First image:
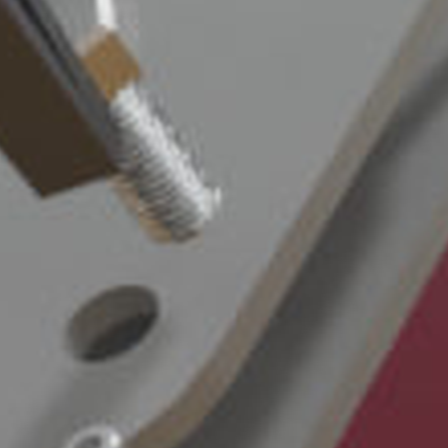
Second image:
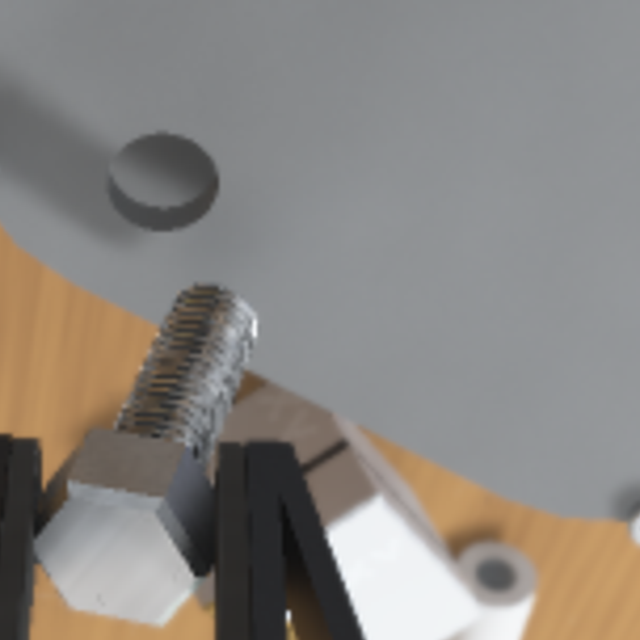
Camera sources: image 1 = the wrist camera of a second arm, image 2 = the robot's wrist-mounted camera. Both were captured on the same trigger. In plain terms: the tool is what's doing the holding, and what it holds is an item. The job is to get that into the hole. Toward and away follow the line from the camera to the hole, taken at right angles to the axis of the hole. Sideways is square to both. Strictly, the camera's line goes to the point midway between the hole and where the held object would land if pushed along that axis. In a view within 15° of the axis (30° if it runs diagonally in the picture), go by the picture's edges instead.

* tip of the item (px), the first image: [181, 209]
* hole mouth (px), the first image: [110, 323]
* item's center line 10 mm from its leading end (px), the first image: [138, 152]
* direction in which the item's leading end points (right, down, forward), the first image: [0.20, 0.55, 0.81]
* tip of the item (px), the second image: [214, 320]
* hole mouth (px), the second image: [162, 183]
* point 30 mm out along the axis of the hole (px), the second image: [156, 390]
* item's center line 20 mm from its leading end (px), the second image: [153, 462]
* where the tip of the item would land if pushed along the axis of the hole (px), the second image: [213, 280]
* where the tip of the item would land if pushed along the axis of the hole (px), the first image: [209, 256]

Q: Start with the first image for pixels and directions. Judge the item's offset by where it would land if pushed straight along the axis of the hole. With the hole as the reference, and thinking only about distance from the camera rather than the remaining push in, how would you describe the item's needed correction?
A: Closer to the camera

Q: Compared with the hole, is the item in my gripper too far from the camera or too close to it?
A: It's too far from the camera.

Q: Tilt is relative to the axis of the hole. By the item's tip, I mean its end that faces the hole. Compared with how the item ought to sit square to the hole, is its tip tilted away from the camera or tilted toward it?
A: Away from the camera

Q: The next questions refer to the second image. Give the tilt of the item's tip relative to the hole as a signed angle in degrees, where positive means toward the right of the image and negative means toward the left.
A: +13.9°
